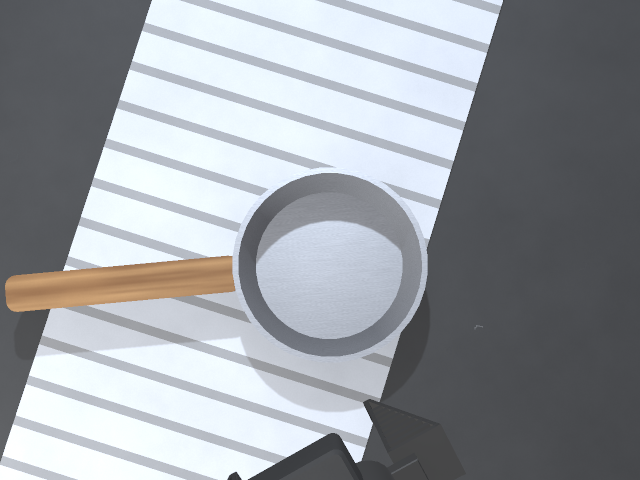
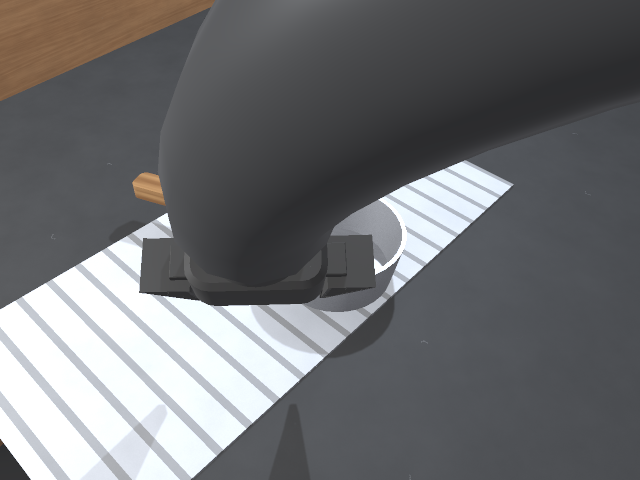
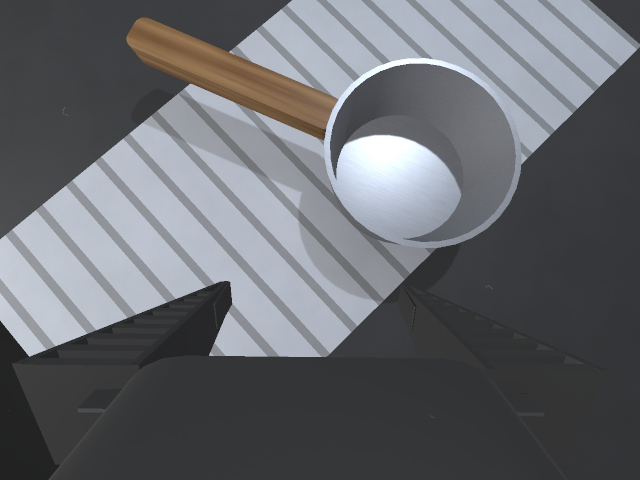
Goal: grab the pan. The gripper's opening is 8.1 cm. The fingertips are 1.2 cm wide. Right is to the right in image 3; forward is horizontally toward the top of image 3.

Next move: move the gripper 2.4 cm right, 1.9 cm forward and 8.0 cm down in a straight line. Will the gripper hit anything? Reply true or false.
true
